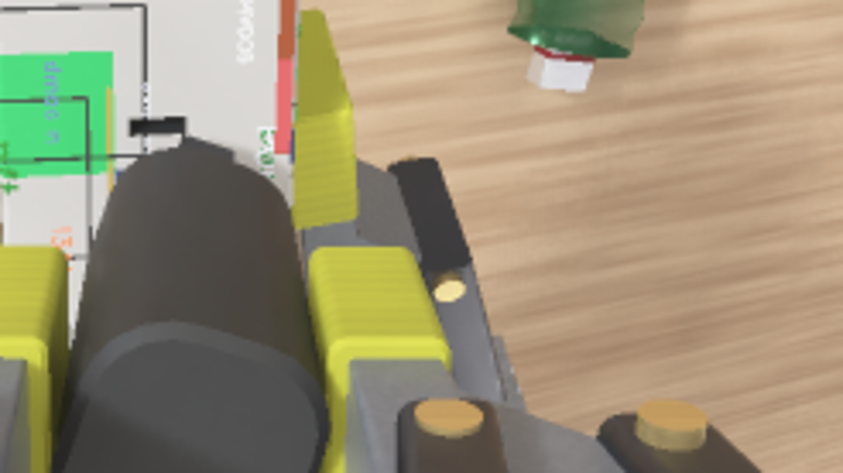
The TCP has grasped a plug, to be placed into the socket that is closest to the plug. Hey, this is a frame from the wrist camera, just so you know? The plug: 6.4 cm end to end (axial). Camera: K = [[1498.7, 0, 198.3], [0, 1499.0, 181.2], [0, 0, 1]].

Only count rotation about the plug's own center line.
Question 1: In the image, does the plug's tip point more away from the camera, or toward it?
away
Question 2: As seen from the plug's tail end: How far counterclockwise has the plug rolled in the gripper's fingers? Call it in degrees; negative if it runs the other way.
-19
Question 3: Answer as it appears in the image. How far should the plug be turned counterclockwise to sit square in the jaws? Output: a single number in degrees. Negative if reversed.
19
